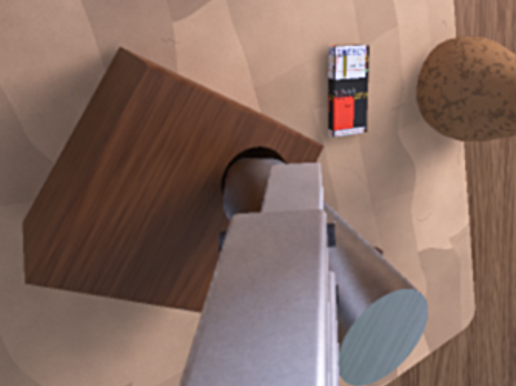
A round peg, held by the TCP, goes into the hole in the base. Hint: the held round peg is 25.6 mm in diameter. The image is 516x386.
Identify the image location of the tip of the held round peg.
(243, 174)
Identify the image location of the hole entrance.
(255, 180)
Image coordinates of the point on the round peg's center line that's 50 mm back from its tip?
(308, 249)
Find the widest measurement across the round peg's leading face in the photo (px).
36 px
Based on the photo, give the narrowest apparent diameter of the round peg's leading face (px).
29 px
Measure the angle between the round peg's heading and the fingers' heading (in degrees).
29°
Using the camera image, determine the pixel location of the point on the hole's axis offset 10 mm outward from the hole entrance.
(266, 189)
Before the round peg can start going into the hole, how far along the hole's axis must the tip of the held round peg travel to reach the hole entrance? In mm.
1 mm
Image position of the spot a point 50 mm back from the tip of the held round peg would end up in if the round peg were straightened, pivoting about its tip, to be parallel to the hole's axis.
(308, 228)
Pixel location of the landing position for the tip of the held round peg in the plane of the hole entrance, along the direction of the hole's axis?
(242, 173)
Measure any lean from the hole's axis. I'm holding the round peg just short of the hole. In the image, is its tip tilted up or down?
Up
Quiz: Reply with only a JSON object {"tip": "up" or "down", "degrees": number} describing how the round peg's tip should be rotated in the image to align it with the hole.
{"tip": "down", "degrees": 8}
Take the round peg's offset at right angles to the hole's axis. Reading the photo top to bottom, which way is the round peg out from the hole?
Toward the top
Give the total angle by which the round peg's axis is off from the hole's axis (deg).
8°
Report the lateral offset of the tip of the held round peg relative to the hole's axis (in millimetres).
6 mm
